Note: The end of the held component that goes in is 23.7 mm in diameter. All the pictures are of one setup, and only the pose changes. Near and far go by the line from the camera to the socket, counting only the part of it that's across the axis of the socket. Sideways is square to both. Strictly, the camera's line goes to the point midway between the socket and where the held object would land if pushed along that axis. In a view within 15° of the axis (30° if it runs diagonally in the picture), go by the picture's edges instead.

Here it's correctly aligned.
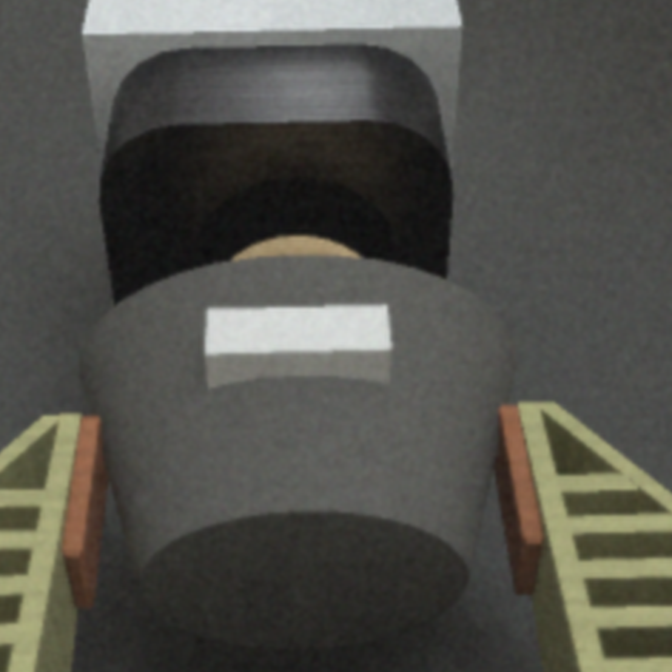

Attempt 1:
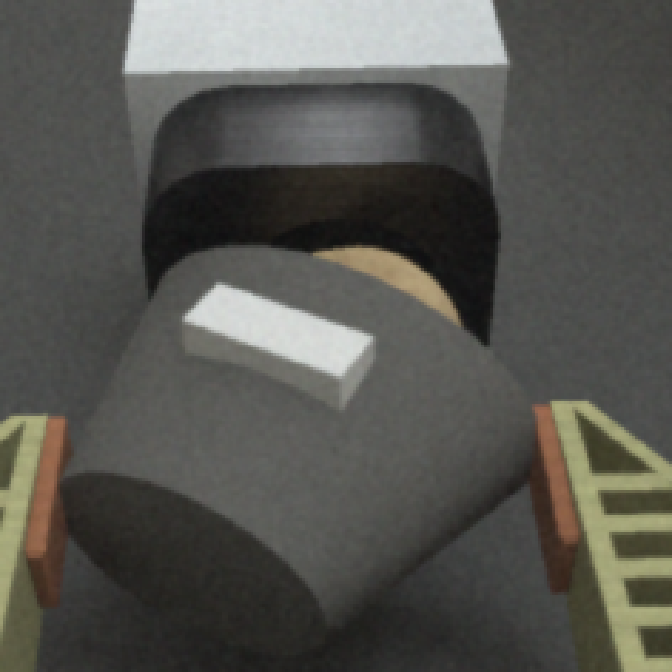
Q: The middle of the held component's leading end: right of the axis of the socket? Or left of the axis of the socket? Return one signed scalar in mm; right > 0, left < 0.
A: 4.9

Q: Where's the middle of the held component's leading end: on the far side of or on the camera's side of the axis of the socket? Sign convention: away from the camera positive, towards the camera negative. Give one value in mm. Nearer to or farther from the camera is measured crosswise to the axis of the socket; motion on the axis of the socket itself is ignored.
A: -1.9
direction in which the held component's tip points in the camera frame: [0.49, -0.62, 0.61]

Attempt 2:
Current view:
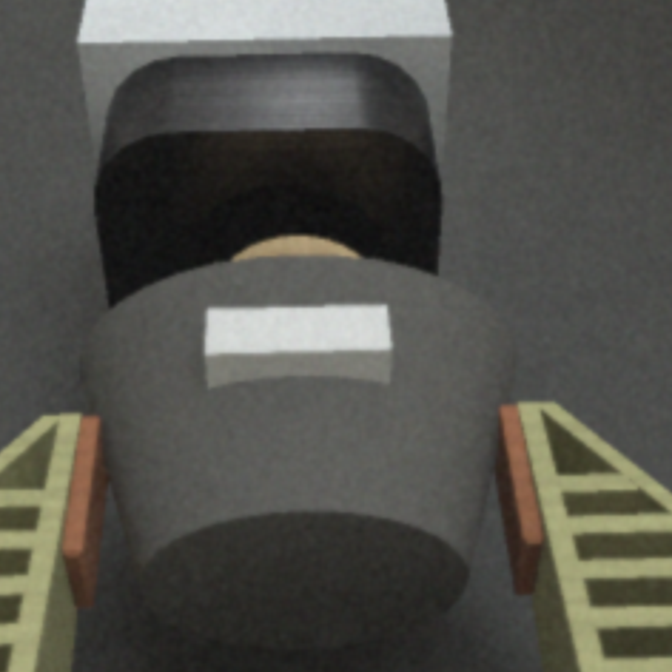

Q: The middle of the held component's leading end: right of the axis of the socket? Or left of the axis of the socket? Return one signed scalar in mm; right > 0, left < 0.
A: 1.0

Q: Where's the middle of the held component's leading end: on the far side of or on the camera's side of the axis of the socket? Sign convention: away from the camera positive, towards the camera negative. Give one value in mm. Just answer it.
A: -1.8
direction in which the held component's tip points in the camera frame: [-0.03, -0.71, 0.71]

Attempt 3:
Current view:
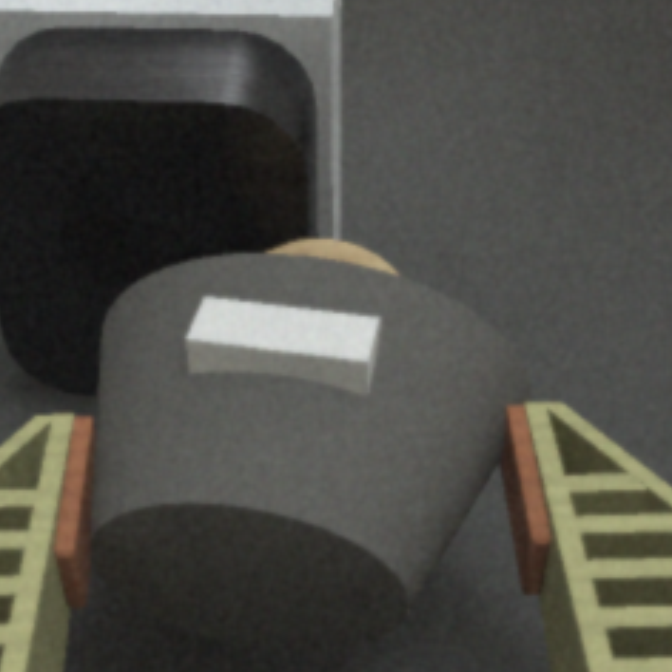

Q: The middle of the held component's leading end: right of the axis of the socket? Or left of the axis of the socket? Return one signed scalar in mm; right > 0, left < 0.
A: 21.0
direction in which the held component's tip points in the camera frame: [0.20, -0.69, 0.70]

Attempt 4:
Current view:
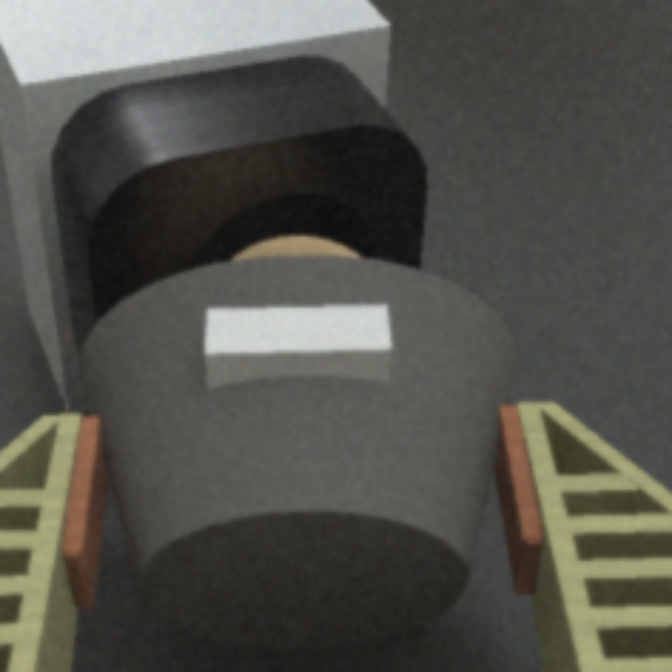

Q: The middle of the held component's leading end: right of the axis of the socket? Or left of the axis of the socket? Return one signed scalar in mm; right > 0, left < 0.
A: 0.2

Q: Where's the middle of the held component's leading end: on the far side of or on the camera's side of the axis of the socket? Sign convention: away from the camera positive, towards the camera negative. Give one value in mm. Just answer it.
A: -0.2
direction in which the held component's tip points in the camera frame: [-0.03, -0.71, 0.71]

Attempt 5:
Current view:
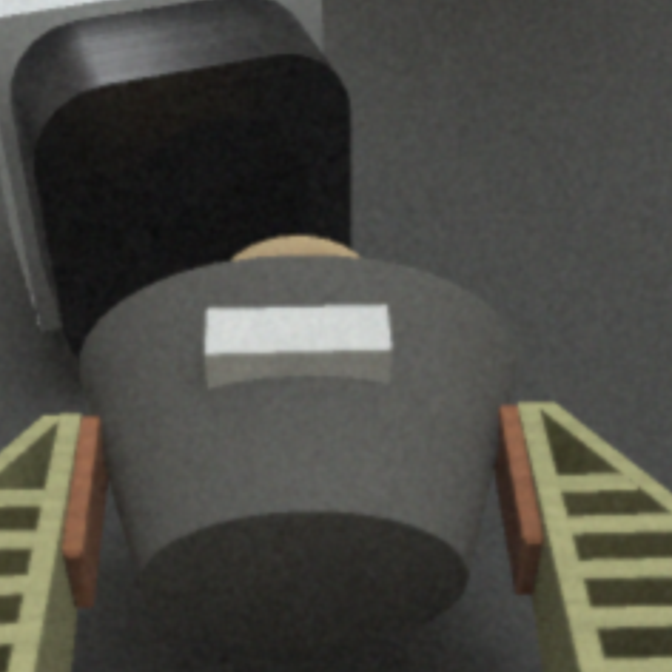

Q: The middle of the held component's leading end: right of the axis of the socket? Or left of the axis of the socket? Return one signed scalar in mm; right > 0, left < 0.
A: 2.7

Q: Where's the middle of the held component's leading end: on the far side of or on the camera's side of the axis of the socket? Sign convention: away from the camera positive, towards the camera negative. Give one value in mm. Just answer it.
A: -0.8
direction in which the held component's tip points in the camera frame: [-0.03, -0.71, 0.71]

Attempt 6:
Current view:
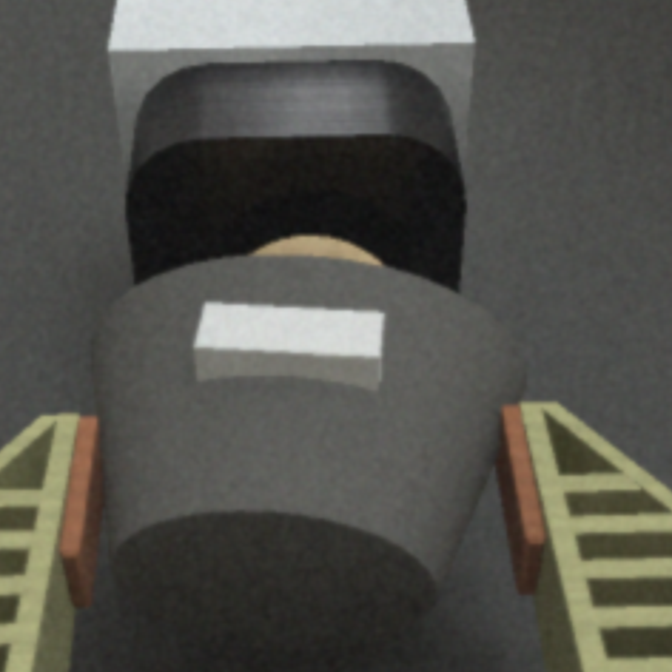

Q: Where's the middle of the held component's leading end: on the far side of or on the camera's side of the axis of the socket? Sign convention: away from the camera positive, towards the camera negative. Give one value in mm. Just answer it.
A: -4.1
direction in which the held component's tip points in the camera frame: [0.10, -0.71, 0.70]

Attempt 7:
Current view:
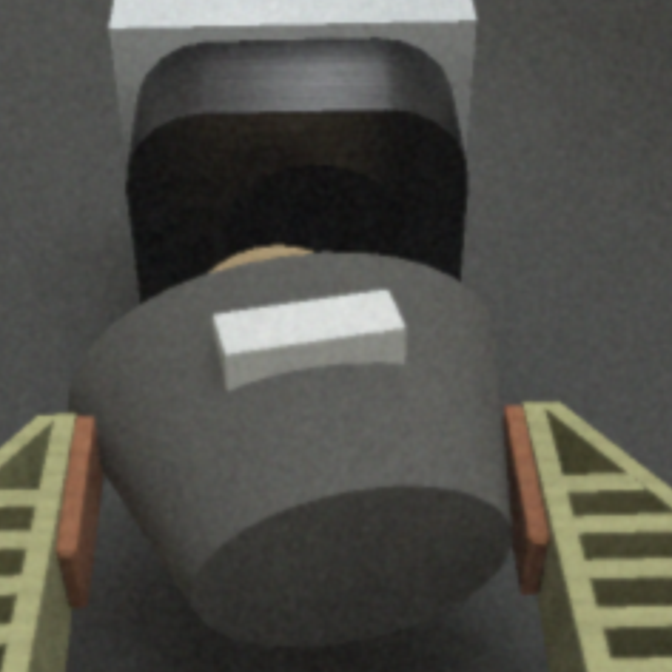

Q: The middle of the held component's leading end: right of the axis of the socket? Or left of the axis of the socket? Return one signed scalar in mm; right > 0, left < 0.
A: -5.7

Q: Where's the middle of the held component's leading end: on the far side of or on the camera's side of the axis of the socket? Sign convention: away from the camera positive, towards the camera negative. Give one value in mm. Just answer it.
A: -0.2
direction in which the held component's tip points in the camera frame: [-0.22, -0.64, 0.74]
